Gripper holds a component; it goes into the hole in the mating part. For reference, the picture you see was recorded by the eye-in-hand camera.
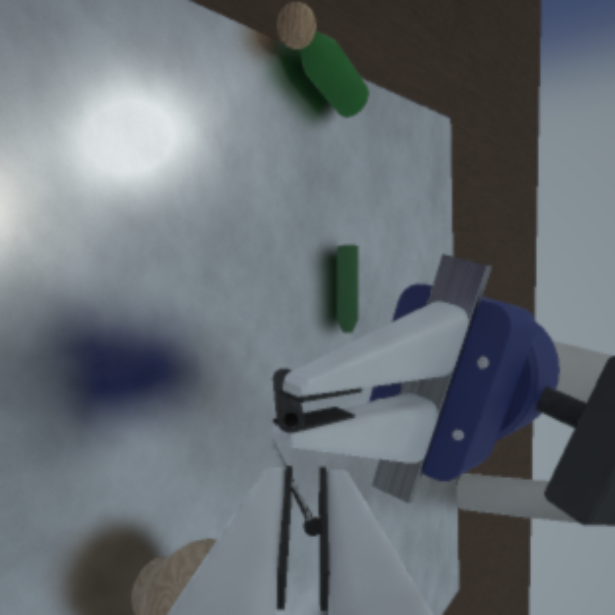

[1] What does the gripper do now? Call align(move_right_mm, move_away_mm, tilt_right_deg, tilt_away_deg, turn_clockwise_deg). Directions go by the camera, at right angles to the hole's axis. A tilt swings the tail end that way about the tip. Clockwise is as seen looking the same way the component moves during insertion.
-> align(6.4, -4.8, -8, 0, 0)
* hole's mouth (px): (290, 420)
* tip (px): (270, 438)
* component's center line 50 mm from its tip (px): (307, 514)
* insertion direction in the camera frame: [-0.08, -0.34, 0.94]
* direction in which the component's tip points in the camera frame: [-0.22, -0.33, 0.92]
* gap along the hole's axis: 0.7 mm
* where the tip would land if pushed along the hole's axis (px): (270, 438)
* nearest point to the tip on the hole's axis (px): (290, 420)
